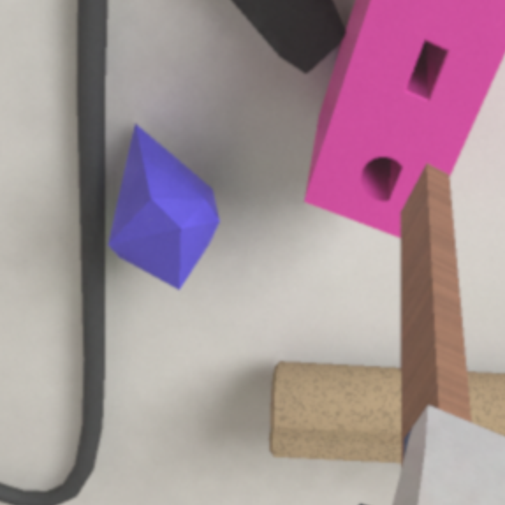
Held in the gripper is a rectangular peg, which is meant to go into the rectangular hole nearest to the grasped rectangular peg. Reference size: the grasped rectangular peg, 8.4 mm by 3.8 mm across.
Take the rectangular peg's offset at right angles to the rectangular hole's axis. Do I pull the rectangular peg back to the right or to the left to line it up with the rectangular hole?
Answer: right
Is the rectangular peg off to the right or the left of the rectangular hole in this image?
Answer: The left
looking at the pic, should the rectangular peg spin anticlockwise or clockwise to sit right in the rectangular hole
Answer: anticlockwise
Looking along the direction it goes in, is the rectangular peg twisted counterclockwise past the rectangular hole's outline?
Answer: No.
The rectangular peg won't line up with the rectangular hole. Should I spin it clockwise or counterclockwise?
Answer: Spin it 5° counterclockwise.
